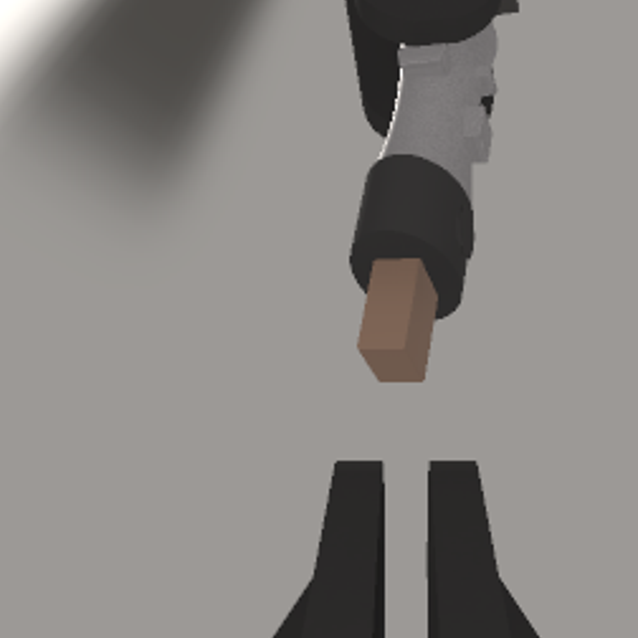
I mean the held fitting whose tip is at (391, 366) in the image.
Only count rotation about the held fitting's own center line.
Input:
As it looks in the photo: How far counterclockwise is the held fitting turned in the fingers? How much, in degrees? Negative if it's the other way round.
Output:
15
